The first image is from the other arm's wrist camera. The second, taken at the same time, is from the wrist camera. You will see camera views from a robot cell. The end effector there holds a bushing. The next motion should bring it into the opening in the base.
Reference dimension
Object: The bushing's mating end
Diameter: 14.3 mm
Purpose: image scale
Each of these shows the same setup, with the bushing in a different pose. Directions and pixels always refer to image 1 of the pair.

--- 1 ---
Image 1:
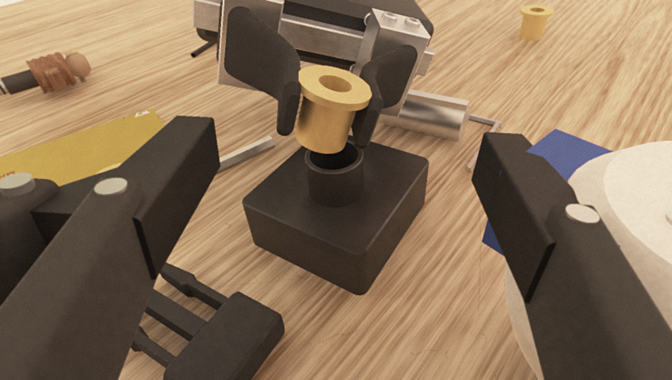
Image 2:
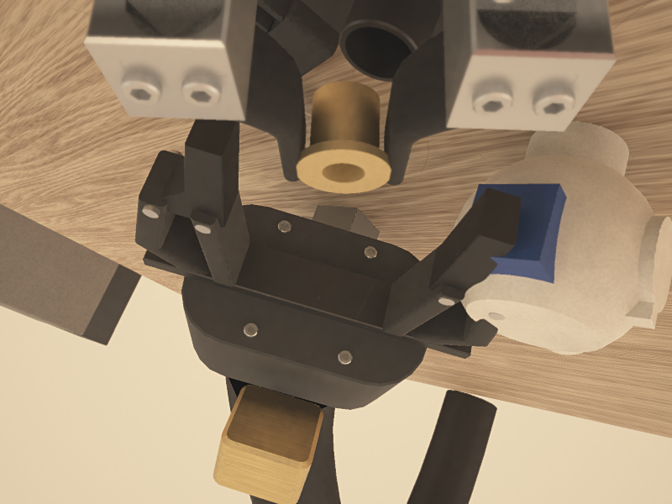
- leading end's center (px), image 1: (320, 137)
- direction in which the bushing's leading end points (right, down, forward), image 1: [-0.25, 0.75, 0.62]
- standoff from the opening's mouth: 9.9 mm

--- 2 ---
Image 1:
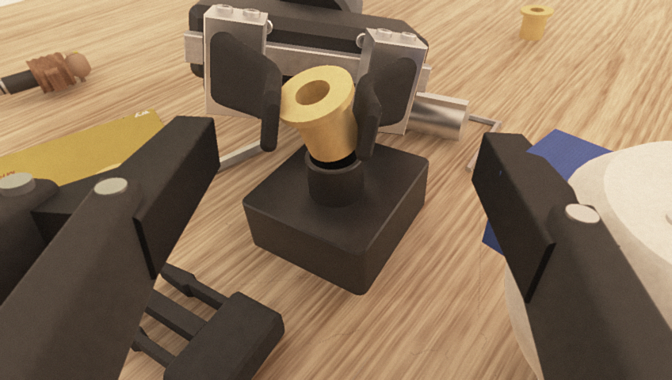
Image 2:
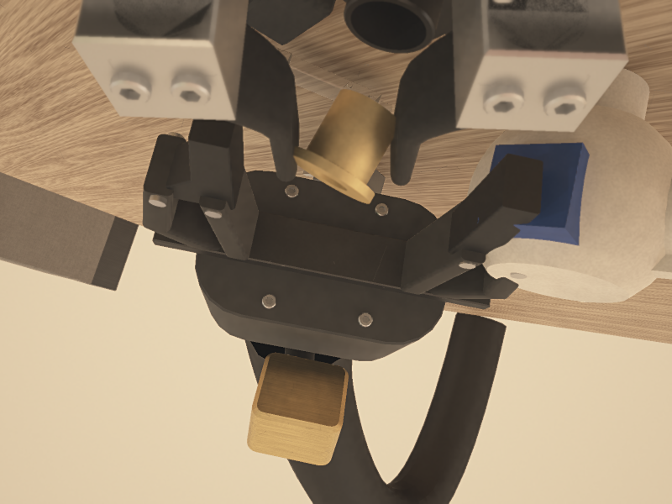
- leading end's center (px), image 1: (334, 140)
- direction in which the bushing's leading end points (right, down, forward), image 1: [0.30, 0.60, 0.74]
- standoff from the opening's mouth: 12.2 mm

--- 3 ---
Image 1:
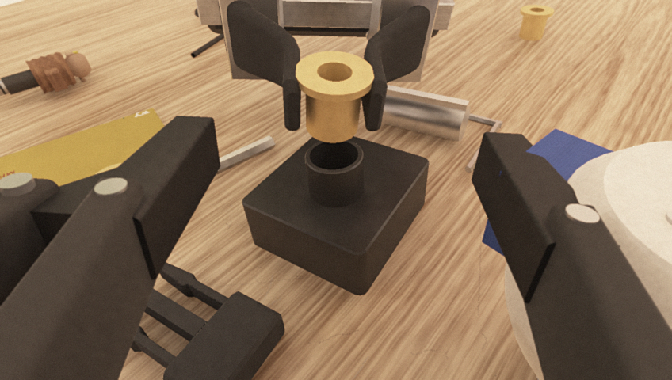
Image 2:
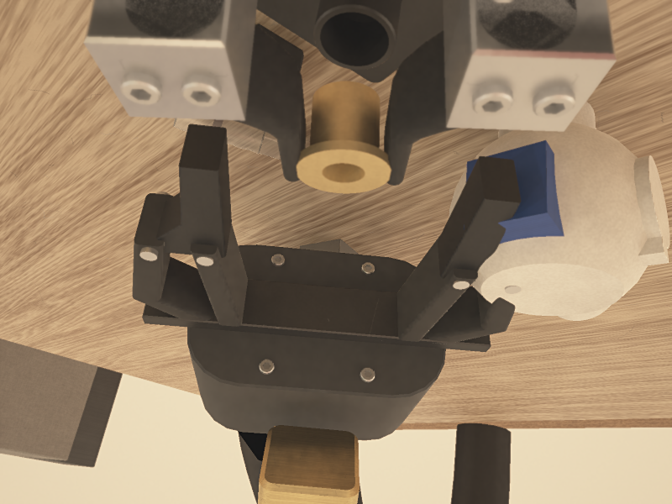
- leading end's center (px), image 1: (331, 125)
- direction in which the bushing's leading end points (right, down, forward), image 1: [-0.05, 0.68, 0.74]
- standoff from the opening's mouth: 13.0 mm

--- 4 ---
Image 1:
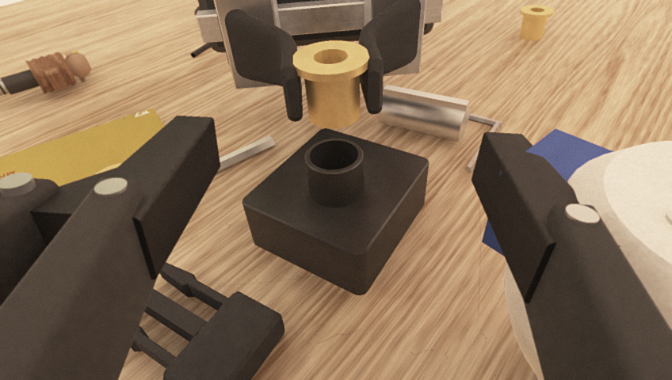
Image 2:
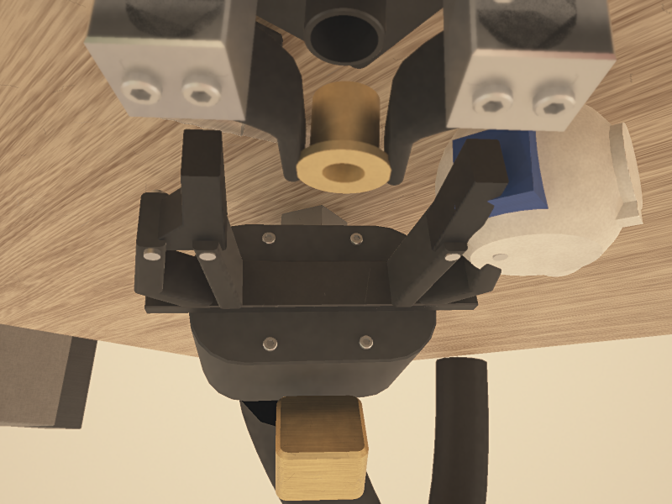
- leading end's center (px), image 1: (334, 114)
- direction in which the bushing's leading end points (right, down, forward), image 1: [0.06, 0.74, 0.67]
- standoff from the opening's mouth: 14.7 mm
